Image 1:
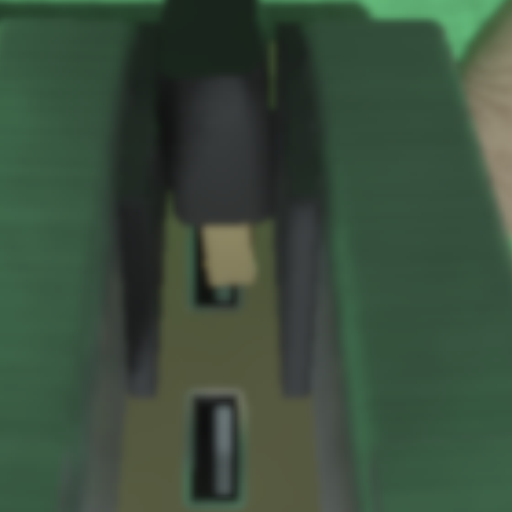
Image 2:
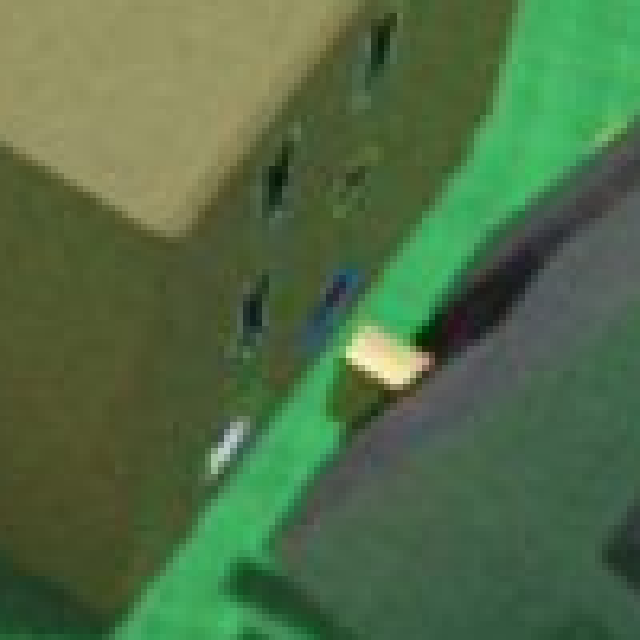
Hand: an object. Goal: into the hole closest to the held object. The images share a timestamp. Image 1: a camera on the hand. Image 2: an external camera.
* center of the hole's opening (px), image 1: (215, 258)
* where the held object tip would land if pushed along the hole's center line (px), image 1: (231, 284)
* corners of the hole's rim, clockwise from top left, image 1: (194, 212), (236, 212), (237, 307), (193, 307)

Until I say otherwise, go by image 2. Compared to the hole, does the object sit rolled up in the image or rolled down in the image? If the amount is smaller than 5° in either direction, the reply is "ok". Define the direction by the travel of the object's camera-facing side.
ok
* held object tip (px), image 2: (341, 367)

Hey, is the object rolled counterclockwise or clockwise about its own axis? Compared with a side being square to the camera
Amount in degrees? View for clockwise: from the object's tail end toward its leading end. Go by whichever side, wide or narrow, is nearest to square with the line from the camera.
29° clockwise
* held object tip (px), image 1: (232, 236)
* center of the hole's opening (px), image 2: (252, 315)

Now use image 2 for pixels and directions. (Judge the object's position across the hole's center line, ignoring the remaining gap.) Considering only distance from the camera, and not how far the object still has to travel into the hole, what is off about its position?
It is too close to the camera

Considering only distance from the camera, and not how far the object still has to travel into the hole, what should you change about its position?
Move it farther from the camera
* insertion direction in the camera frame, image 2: [-0.83, -0.50, 0.24]
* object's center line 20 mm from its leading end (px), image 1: (219, 113)
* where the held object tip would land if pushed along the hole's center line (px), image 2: (245, 311)
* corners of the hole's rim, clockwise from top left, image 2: (271, 263), (260, 330), (233, 366), (244, 300)
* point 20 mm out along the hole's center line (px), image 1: (215, 159)
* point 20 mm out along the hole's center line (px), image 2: (434, 422)

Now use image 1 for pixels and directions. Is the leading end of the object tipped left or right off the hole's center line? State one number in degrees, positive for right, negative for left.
4
